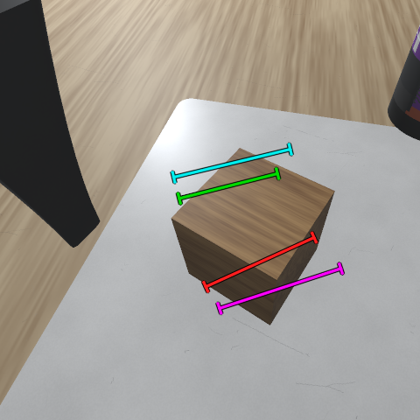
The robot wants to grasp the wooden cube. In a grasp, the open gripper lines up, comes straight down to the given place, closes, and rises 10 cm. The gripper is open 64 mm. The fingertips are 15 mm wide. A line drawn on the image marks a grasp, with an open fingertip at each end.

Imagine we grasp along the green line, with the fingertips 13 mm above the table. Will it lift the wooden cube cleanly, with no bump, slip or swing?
No
